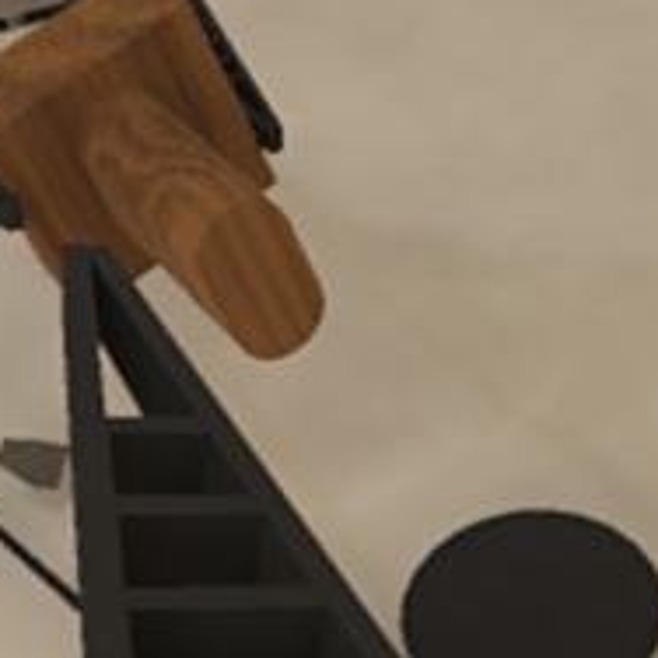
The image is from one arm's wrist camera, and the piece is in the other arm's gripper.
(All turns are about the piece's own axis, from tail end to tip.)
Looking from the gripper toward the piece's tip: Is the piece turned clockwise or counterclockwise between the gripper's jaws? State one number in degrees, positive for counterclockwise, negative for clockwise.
-21.0
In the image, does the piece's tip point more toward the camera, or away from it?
toward
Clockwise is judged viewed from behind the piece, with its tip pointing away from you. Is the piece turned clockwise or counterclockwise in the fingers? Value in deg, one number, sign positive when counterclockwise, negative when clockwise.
-21.0
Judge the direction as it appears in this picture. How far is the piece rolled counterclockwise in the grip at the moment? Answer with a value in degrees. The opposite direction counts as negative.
+21.0
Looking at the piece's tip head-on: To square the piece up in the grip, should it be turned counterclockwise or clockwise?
clockwise
